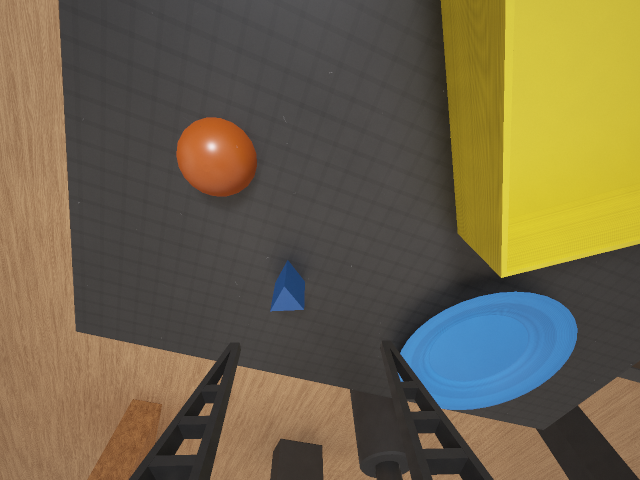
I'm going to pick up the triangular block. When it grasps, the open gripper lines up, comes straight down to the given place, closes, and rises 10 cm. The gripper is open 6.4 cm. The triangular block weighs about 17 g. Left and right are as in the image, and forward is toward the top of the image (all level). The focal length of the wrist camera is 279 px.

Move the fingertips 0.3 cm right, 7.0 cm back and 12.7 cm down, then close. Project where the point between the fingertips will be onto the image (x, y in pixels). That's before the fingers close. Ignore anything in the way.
(315, 288)

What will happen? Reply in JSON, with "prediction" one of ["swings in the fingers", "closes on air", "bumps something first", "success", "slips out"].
{"prediction": "bumps something first"}

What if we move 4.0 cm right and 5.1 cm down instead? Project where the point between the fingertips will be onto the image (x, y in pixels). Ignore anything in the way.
(374, 276)

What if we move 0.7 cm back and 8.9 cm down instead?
(311, 255)

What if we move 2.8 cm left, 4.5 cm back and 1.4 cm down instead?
(264, 380)

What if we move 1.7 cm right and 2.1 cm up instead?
(353, 387)
